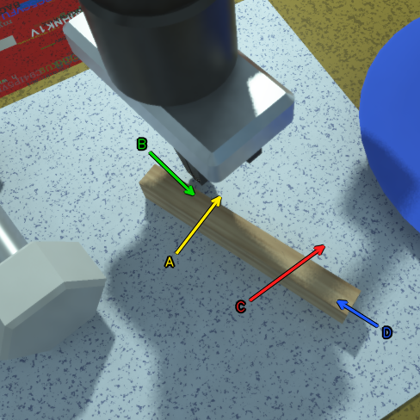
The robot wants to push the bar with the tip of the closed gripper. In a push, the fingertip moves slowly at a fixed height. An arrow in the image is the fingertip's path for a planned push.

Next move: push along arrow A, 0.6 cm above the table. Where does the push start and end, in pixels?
From [176, 252] to [219, 197]

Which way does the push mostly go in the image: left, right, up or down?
up

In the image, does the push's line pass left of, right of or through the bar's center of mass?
Left of it

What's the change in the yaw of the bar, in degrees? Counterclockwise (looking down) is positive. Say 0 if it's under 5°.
-23
